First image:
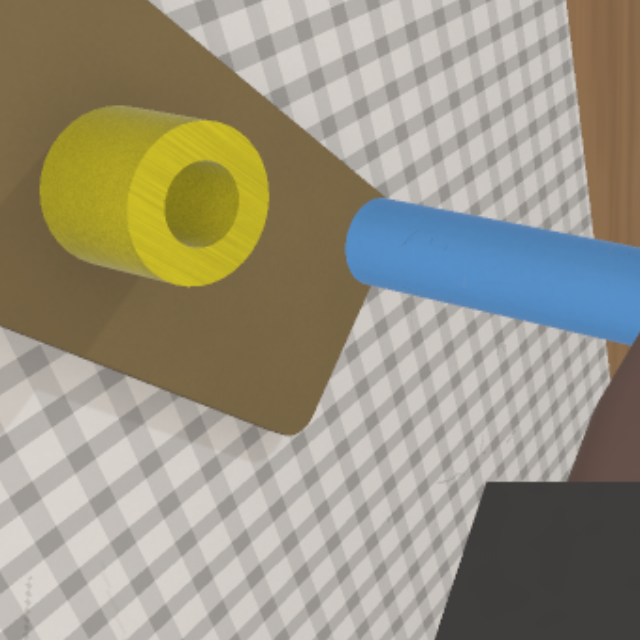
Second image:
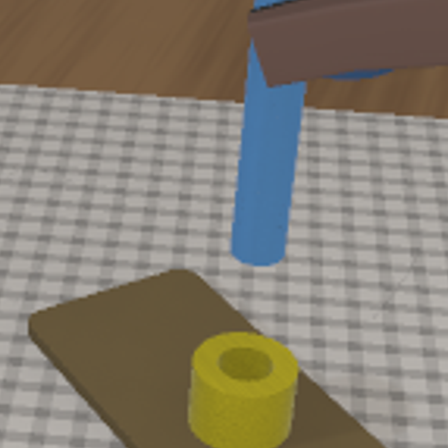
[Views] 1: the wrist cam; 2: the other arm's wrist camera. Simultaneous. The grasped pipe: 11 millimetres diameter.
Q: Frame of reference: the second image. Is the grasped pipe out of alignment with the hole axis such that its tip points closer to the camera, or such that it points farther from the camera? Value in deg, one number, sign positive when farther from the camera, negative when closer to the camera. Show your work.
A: If it were straight, the grasped pipe would be seen about 57° from end-on
It's seen about 57° from end-on
Its rear end leans 57 - 57 = 0°
Answer: 0
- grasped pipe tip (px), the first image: [377, 241]
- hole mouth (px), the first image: [203, 204]
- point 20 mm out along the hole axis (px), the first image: [322, 229]
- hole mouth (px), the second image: [245, 364]
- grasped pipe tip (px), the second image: [257, 251]
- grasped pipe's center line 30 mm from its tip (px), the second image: [272, 118]
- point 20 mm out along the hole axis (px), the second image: [254, 286]
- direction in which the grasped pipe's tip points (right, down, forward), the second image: [-0.03, 0.82, 0.57]
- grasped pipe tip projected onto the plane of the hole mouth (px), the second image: [244, 363]
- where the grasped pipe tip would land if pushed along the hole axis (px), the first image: [204, 204]
